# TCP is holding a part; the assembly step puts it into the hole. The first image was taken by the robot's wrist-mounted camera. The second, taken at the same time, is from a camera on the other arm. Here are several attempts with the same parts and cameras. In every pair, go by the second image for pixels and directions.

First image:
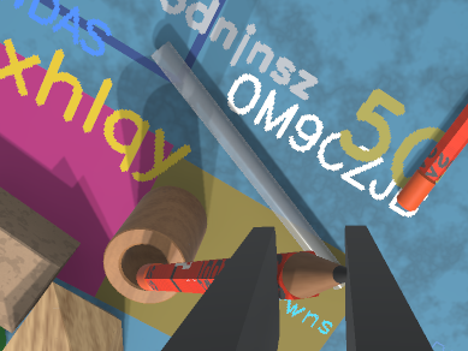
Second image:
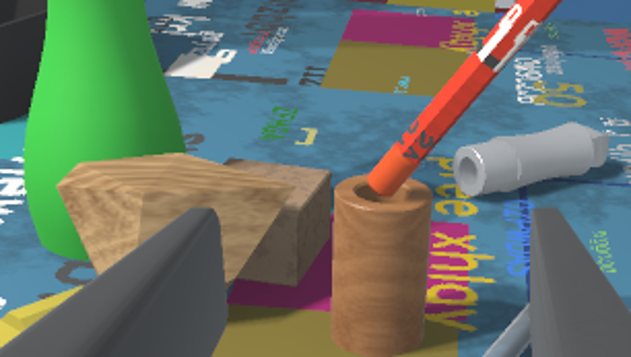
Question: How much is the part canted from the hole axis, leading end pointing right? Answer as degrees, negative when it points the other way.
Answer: -33

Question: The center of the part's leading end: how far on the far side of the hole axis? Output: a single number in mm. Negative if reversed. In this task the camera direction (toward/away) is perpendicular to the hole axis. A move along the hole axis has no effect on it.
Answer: -2.6

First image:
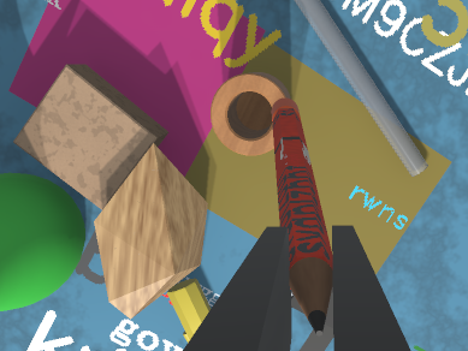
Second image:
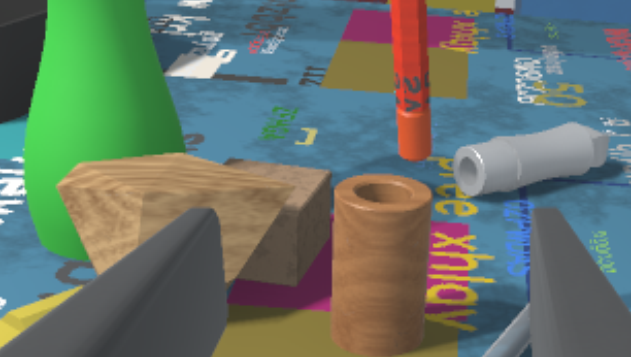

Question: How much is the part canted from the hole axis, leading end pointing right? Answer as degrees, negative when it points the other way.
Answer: 6

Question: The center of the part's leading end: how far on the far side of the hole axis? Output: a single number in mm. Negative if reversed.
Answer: -9.0

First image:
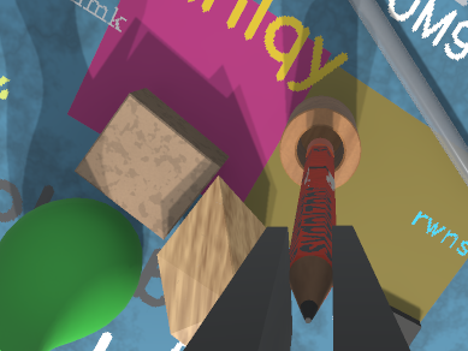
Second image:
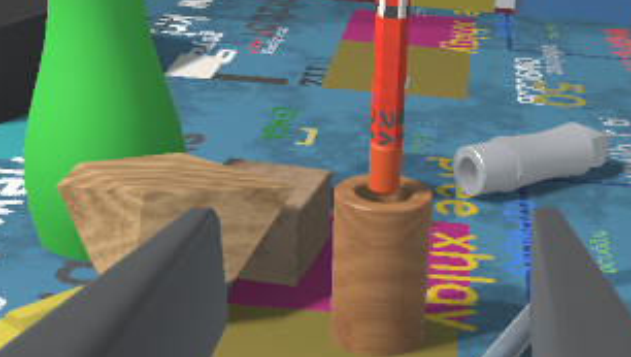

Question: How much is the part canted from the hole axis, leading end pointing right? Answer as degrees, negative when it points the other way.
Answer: 0

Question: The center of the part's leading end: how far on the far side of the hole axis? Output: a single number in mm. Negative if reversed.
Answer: 0.0

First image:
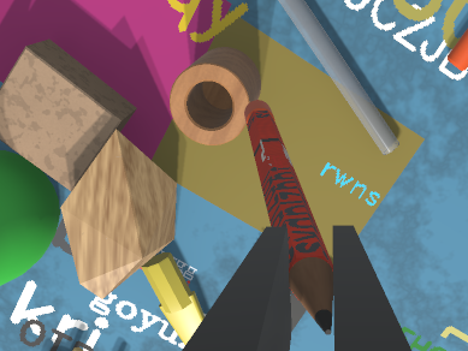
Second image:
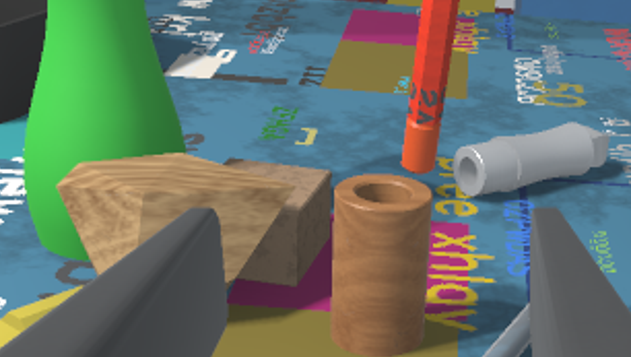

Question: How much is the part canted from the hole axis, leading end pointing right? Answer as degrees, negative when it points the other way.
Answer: -4

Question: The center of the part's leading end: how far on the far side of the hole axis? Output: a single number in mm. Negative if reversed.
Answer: -14.2

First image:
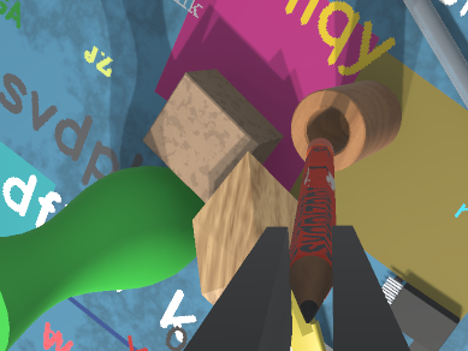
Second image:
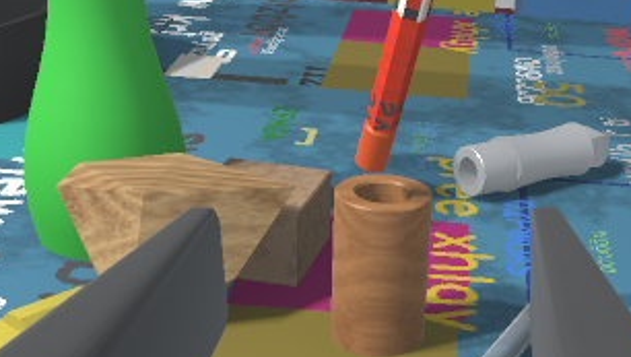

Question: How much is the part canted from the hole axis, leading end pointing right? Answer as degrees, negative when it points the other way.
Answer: -10

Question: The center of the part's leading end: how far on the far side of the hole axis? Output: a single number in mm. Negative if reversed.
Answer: -3.1
